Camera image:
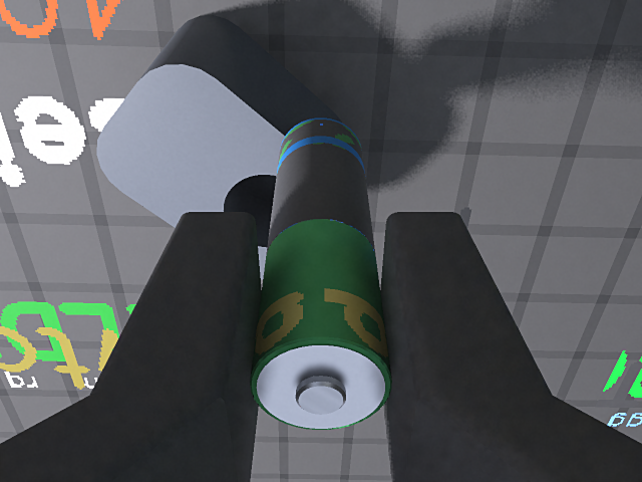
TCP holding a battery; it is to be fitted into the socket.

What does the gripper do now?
Shift the battery 8.9 mm left and 13.9 mm away from the camera. Then slide it straight in.
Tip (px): [320, 155]
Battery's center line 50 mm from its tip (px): [320, 389]
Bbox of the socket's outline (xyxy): [223, 174, 309, 247]
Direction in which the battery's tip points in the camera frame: [0.00, -0.59, 0.81]
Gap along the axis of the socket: 1.9 mm
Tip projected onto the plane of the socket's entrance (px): [320, 150]
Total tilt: 1°
